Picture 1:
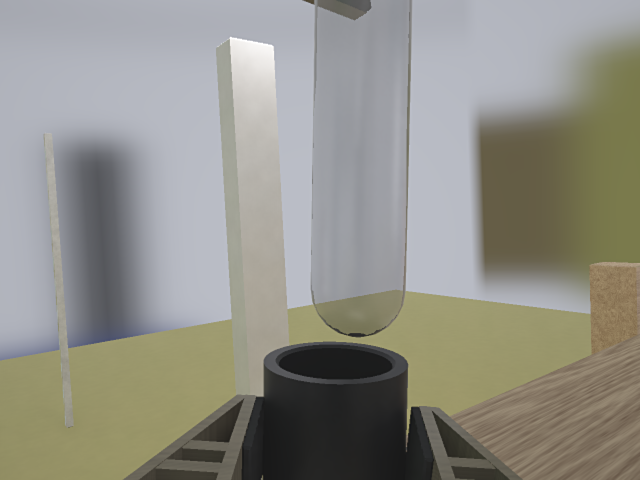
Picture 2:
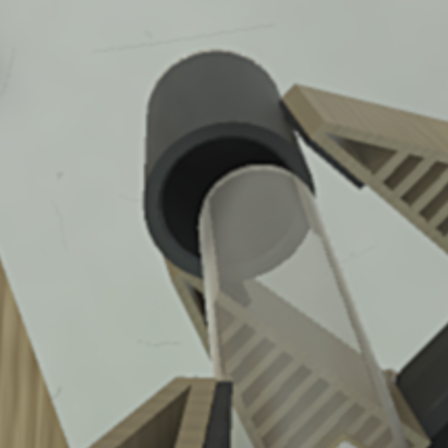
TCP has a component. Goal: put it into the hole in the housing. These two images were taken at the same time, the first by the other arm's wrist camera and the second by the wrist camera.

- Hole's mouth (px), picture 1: (335, 359)
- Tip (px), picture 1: (356, 335)
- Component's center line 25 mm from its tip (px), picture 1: (359, 199)
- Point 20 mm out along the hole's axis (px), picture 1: (337, 253)
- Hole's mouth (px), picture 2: (230, 203)
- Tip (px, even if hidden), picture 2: (255, 203)
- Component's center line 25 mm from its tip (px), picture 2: (273, 280)
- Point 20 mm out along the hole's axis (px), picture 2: (240, 261)
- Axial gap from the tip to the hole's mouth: 5.0 mm
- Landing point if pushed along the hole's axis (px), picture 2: (252, 190)
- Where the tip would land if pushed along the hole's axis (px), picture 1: (356, 361)
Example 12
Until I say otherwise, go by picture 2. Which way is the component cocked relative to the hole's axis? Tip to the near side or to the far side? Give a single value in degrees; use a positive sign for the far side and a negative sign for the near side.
0
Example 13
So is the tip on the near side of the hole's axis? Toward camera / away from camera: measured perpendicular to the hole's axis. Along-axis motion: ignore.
Yes
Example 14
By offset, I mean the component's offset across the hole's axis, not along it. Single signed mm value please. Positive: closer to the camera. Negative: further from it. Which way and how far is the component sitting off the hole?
1.4
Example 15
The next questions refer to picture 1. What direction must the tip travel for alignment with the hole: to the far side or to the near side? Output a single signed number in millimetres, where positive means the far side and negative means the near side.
0.9
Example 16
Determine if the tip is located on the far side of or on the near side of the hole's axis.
Near side
